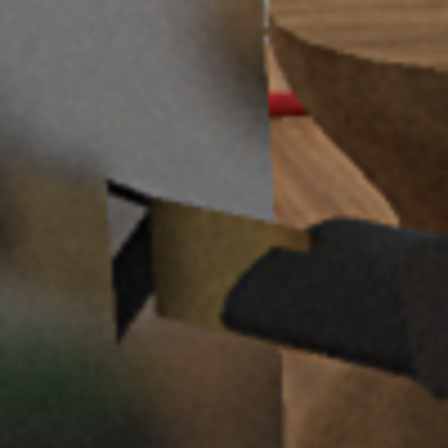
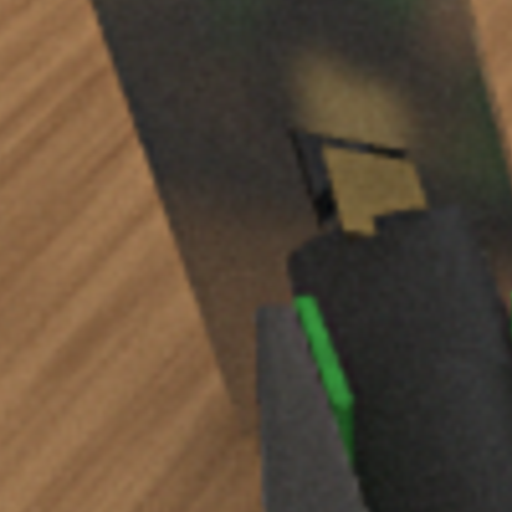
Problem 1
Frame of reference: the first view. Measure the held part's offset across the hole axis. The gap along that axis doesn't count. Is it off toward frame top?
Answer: Yes
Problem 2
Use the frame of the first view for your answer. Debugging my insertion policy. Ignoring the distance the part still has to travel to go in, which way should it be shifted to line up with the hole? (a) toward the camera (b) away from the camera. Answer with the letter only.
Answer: a
